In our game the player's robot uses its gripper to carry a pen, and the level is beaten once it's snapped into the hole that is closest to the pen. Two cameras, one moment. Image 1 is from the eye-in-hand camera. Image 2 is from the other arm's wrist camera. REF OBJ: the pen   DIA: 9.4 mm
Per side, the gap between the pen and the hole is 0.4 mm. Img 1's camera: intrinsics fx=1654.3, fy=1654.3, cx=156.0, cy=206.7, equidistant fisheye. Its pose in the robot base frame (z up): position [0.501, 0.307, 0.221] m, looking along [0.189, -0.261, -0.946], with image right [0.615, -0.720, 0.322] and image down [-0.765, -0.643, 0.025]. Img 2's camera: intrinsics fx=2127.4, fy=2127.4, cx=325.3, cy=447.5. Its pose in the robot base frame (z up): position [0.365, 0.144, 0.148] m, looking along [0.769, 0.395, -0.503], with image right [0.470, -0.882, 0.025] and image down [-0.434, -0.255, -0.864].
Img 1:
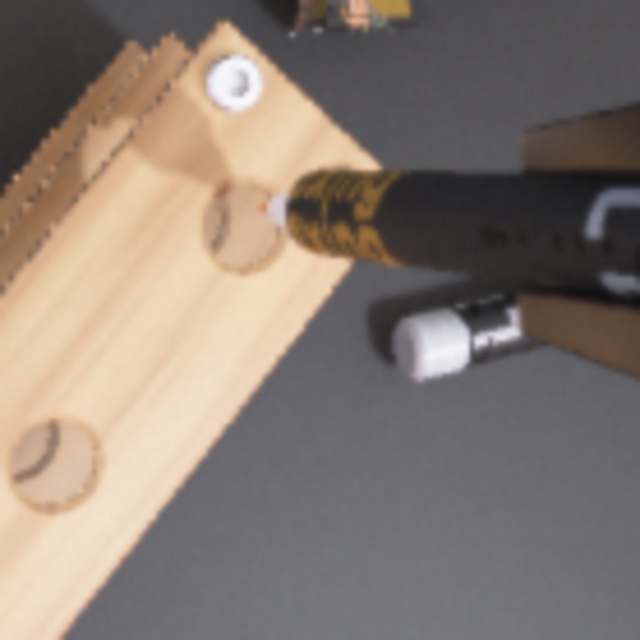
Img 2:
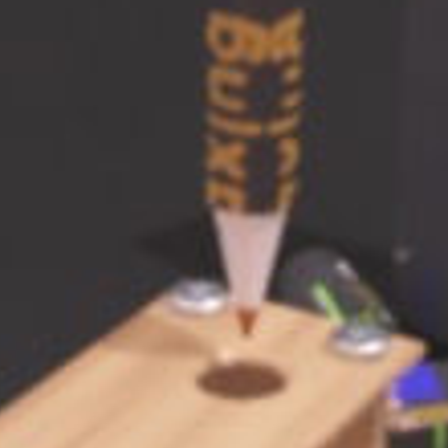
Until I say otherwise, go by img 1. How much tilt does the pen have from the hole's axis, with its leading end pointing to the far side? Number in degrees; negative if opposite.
-1
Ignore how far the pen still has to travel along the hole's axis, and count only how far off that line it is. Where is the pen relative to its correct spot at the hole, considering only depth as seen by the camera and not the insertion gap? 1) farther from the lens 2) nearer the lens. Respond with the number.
1
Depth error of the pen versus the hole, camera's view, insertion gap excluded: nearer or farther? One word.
farther
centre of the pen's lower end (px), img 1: [263, 207]
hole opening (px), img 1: [245, 224]
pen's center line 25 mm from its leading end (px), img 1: [359, 214]
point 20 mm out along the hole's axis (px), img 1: [313, 231]
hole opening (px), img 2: [241, 373]
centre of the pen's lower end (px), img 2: [246, 337]
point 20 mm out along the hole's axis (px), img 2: [242, 205]
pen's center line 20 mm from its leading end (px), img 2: [251, 167]
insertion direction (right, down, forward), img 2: [-0.02, 0.86, 0.50]
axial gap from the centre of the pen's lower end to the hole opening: 0.0033 m
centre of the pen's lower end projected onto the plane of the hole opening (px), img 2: [246, 364]
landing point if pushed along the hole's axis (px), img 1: [252, 206]
